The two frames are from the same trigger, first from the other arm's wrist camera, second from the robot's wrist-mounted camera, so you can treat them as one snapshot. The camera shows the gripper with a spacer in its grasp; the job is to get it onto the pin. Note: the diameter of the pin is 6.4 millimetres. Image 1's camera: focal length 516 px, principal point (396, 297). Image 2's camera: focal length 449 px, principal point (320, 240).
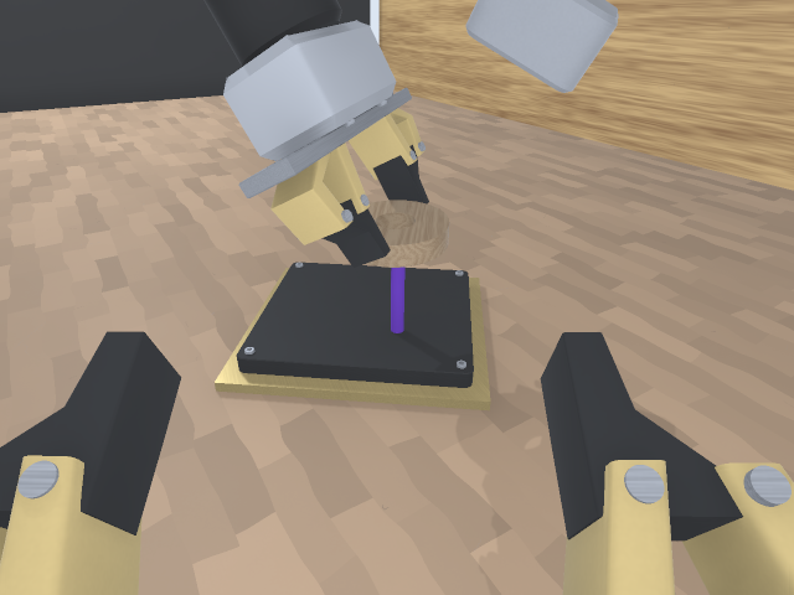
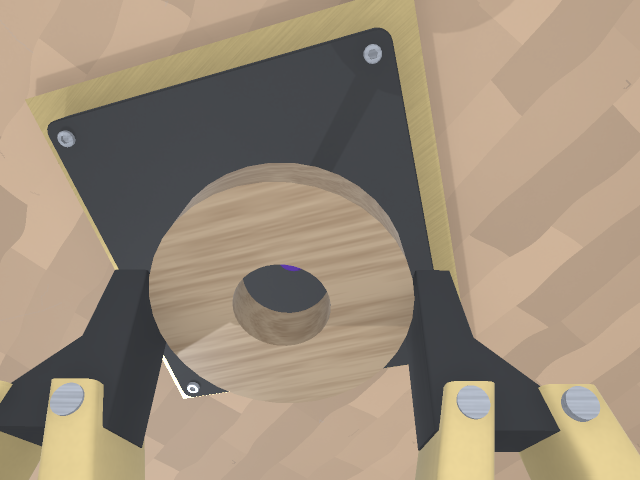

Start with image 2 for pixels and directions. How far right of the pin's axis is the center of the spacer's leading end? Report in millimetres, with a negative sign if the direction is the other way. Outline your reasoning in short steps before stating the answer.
Leading end at (286, 276), pin at (292, 259)
Gap along the axis ≈ 4.5 mm
Pushed straight on, it lands at (289, 265)
Its miss has a component of 1.2 px left
Scale that way ≈ 4.8 px/mm
Offset = 1.2 / 4.8 = 0.2 mm
Final answer: -0.2
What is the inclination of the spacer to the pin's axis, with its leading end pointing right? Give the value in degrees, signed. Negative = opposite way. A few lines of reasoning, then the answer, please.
Leading end at (286, 276)
10 mm back along its center line: (281, 305)
If it were straight, that would be at (279, 305)
The difference has a component of 2.8 px right
At about 5.54 px/mm, that's 2.8 / 5.54 = 0.5 mm
Its tail end leans asin(0.5 / 10) = 3° that way, so its leading end points left
Final answer: -3
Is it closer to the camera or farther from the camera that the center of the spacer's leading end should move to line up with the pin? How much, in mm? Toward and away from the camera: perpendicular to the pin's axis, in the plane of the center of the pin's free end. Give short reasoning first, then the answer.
Image 2: leading end at (286, 276), pin at (292, 259)
Image 1: leading end at (395, 242), pin at (398, 252)
Let g be the gap along the axis, d the offset away from image 2's camera, and s the offset to the right in image 2
s ≈ -0.2 mm
In image 2 it looks 3.7 mm out along the axis: 0.5 g + 0.87 d = 3.7
In image 1 it looks 4.6 mm out along the axis: 0.91 g + 0.24 d - 0.35 s = 4.6
Solving: g = 4.5 mm, d = 1.6 mm
Final answer: 1.6 mm closer
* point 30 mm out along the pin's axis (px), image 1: (398, 187)
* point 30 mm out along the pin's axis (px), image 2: (267, 357)
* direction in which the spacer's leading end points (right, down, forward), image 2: [0.02, -0.45, 0.89]
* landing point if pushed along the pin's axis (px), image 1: (395, 251)
